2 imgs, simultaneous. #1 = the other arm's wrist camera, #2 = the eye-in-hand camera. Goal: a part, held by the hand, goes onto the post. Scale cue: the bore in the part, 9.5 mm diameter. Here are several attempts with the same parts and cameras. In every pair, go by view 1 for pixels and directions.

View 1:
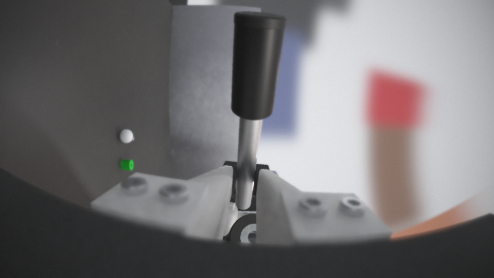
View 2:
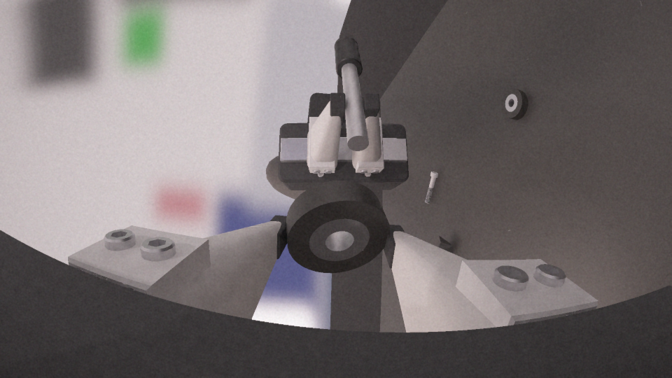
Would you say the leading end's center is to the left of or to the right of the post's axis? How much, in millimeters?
10.7 mm right
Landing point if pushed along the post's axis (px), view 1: (260, 216)
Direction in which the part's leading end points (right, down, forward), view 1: [0.17, -0.54, -0.82]

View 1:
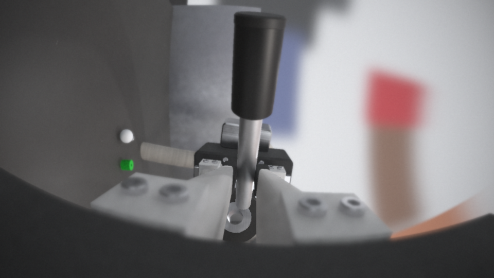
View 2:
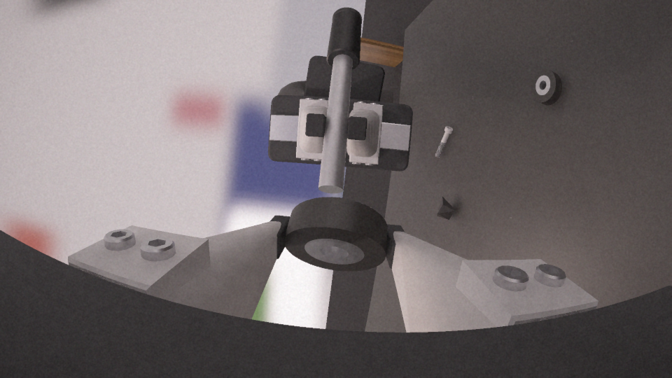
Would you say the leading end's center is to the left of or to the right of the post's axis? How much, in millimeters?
4.0 mm left
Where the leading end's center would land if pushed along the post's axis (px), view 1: (235, 207)
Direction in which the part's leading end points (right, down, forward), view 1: [-0.03, -0.54, -0.84]

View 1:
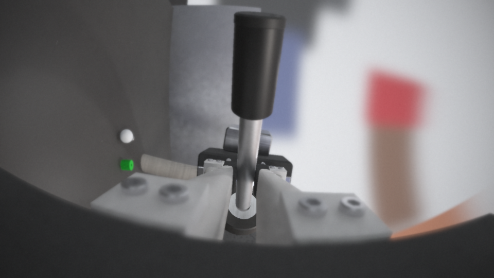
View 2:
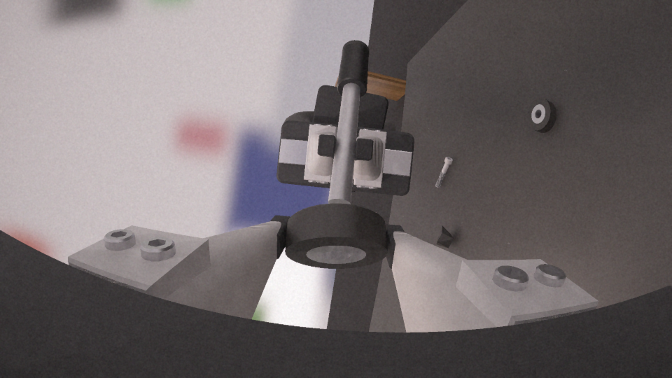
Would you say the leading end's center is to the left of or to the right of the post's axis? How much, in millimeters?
0.1 mm right
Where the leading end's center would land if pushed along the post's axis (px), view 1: (243, 195)
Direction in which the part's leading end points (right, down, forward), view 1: [0.16, -0.68, -0.71]

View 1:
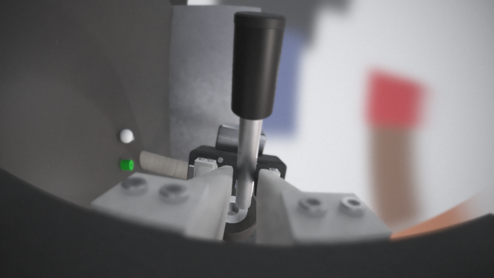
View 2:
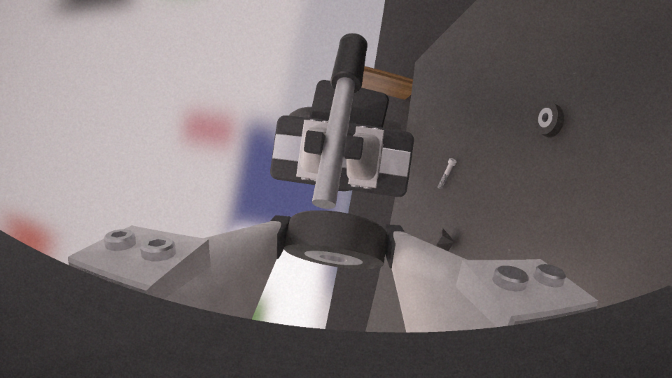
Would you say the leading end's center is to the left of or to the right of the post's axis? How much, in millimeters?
6.5 mm left
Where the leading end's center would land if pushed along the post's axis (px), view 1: (231, 201)
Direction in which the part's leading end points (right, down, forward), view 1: [0.06, -0.77, -0.64]

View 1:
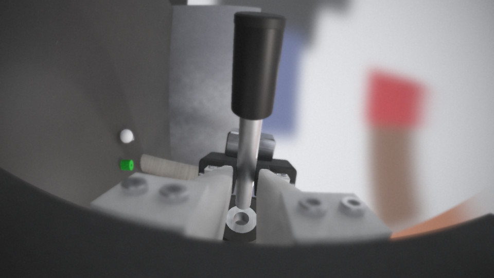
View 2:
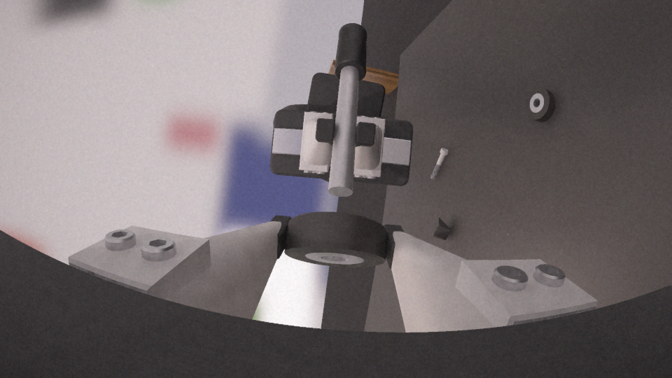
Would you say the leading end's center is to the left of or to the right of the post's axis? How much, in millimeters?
0.0 mm
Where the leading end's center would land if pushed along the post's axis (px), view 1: (242, 208)
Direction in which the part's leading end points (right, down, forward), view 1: [0.06, -0.77, -0.64]

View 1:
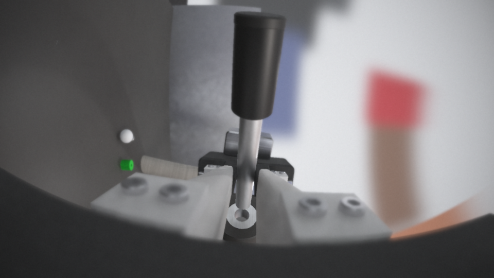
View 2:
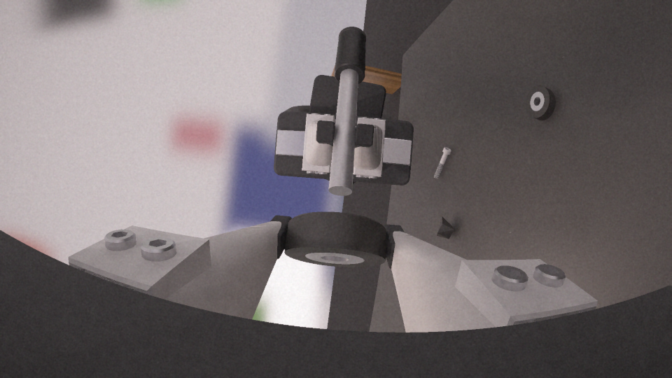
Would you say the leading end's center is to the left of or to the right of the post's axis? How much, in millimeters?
0.0 mm
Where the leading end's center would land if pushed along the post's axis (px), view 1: (242, 203)
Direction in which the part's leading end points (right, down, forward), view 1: [0.07, -0.77, -0.64]
